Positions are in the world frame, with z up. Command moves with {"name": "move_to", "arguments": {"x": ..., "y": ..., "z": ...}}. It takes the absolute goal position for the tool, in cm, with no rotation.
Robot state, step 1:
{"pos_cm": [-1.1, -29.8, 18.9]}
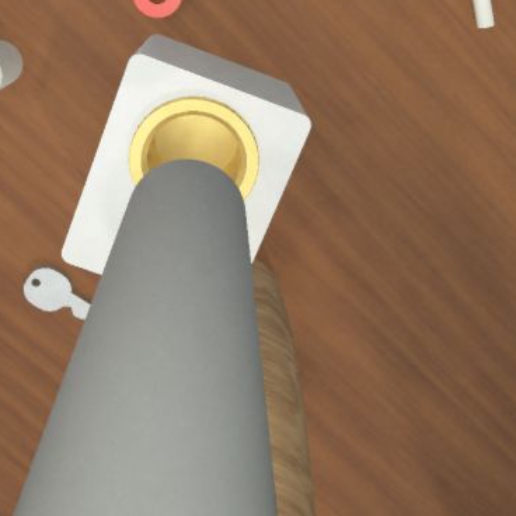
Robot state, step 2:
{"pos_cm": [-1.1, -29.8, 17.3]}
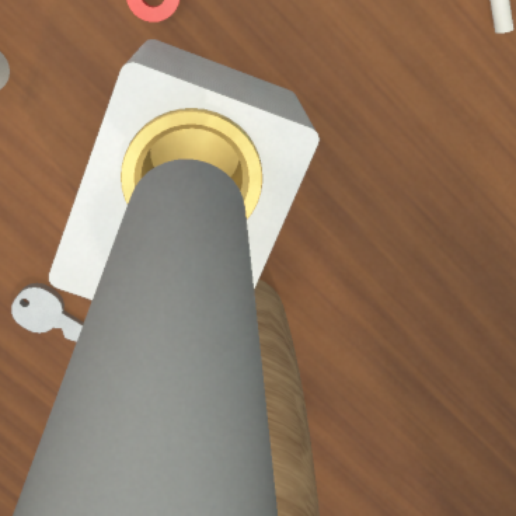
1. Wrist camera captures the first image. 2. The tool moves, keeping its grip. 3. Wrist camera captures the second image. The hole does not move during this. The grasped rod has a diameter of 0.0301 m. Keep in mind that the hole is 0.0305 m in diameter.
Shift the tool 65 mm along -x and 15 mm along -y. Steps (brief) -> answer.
Now at [-1.1, -29.8, 17.3]
Move by [-6.5, -1.5, 0.0]
x: -1.1 - 6.5 = -7.6
y: -29.8 - 1.5 = -31.3
z: 17.3 + 0.0 = 17.3
So: {"name": "move_to", "arguments": {"x": -7.6, "y": -31.3, "z": 17.3}}

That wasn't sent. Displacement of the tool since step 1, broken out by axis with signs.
[0.0, 0.0, -1.6]
